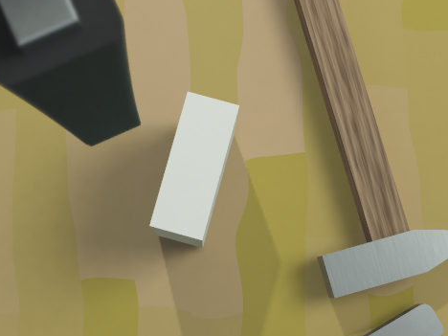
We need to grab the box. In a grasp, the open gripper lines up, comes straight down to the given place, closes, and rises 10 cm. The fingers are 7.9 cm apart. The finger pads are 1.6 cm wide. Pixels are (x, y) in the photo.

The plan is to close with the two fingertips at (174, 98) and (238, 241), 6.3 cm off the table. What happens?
It's held firmly, and lifts cleanly.
